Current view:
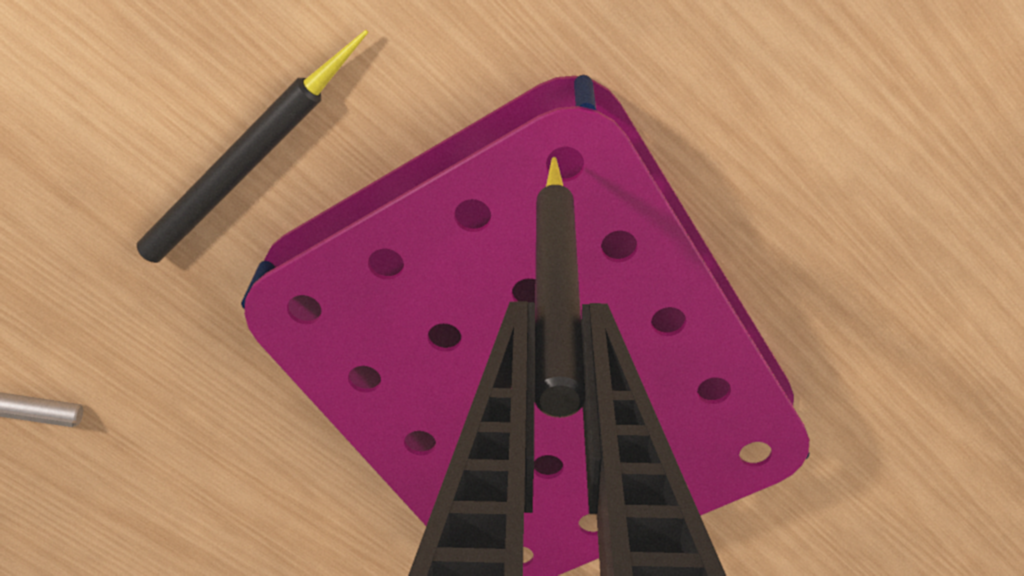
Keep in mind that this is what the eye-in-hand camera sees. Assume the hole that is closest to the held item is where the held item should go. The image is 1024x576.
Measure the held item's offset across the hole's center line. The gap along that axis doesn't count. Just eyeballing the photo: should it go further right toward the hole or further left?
It should go further right.

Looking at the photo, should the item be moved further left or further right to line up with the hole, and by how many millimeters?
Further right, 2.7 mm

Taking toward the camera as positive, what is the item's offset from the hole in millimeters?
4.6 mm

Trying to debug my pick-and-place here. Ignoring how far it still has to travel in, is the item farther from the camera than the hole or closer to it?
Closer

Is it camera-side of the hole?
Yes.
